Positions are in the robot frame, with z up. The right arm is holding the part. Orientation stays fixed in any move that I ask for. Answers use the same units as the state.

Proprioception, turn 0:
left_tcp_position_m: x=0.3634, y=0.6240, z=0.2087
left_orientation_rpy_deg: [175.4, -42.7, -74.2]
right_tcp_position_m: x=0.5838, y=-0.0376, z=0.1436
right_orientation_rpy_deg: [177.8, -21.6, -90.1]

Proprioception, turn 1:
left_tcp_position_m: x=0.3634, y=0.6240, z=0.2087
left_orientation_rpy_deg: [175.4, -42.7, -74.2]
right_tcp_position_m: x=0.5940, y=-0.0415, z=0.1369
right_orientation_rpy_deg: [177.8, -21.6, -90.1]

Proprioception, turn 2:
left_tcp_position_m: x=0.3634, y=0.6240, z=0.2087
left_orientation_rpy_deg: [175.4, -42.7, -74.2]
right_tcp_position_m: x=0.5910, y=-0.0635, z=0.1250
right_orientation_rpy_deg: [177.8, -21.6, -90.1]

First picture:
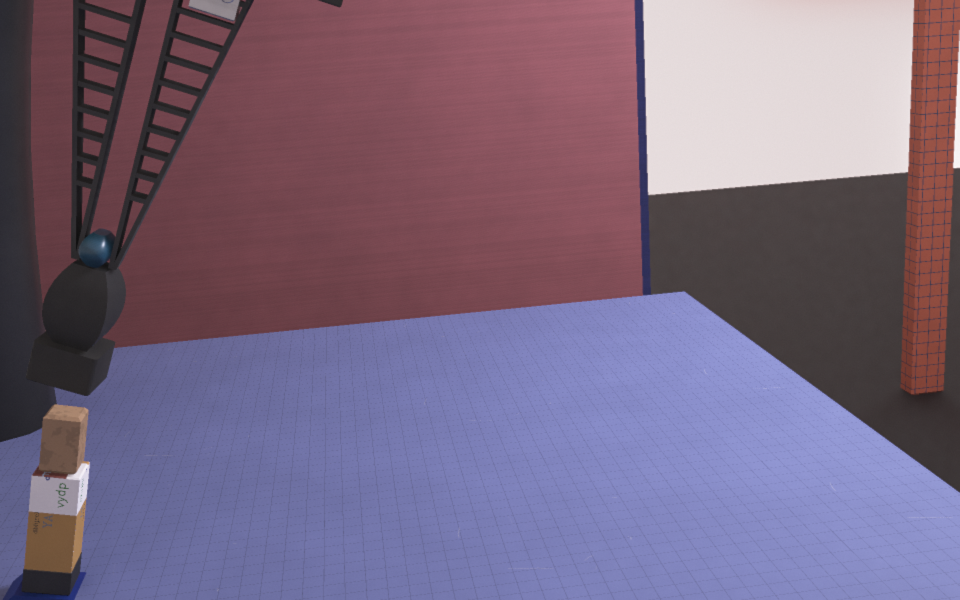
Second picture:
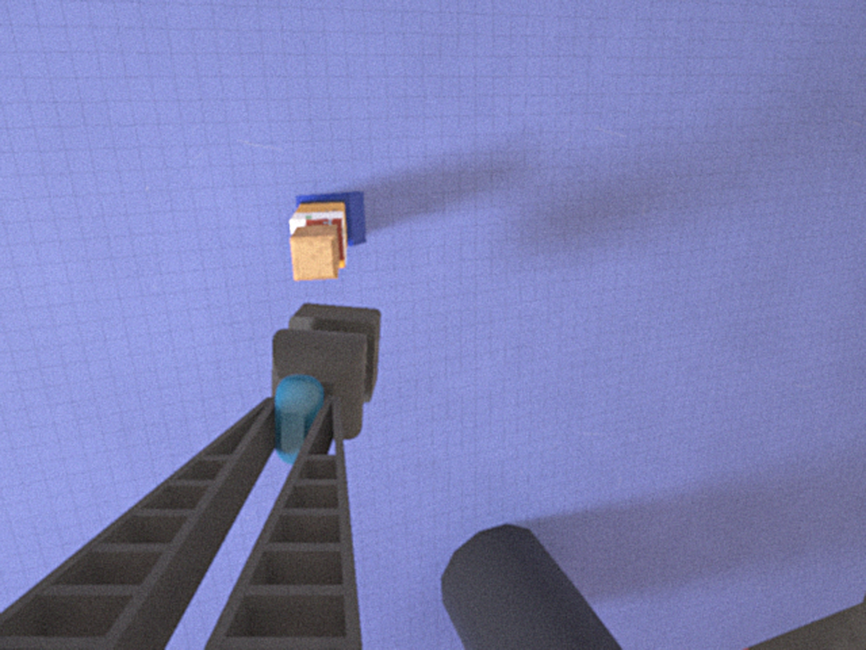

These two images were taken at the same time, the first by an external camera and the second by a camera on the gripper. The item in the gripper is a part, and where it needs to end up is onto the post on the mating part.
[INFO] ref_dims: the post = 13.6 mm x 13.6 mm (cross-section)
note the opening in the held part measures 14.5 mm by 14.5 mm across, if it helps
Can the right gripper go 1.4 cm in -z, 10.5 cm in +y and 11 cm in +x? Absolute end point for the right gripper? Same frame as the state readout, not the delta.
x=0.7010, y=0.0415, z=0.1110
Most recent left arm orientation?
[175.4, -42.7, -74.2]
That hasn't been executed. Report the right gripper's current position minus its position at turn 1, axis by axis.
x=-0.0030, y=-0.0220, z=-0.0119
